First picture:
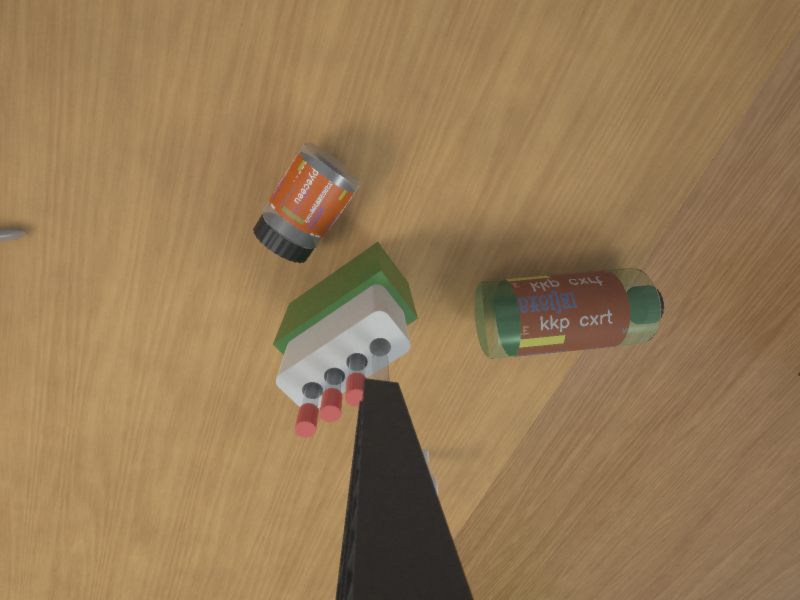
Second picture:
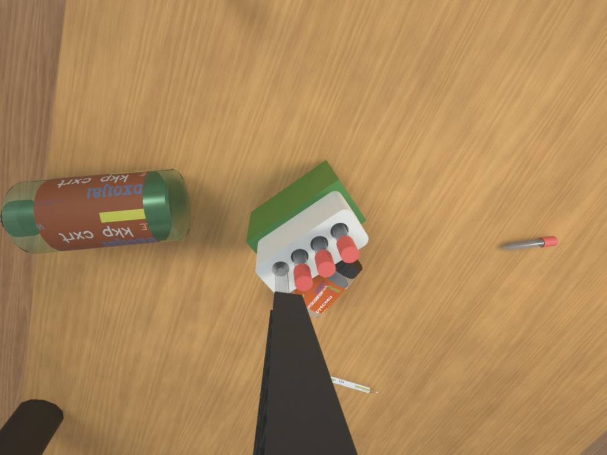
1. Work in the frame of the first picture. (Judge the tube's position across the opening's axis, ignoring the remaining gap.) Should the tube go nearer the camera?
Yes
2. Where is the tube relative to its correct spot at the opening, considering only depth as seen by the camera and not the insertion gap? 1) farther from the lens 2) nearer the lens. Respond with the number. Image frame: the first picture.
1
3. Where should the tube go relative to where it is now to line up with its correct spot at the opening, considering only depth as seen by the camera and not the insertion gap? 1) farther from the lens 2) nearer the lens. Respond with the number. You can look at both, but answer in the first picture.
2
